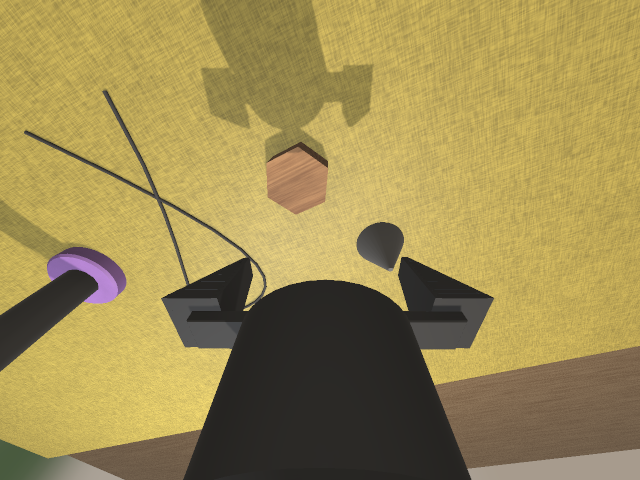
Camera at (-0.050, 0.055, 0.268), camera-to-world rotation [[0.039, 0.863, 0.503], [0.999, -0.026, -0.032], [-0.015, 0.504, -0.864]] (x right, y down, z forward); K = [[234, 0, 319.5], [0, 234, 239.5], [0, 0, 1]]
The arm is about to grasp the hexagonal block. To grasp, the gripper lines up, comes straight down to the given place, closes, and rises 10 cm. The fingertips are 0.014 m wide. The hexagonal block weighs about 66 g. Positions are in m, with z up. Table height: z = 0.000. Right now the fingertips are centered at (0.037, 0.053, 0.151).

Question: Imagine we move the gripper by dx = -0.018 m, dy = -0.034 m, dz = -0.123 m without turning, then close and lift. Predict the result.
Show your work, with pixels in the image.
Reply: Open fingertips: (247, 182) and (335, 181)
Their height above the table: 0.028 m
Way in: clear.
The fingers overlap it by 0.007 m from their tips.
Width at the pads: 0.061 m
Once gripped, the pads press on it head-on.
Weight: about 66 g
Center of mass: (298, 178), 0.001 m horizontally from the middle of where it's gripped
The pads can hold that.
Answer: It's held firmly, and lifts cleanly.
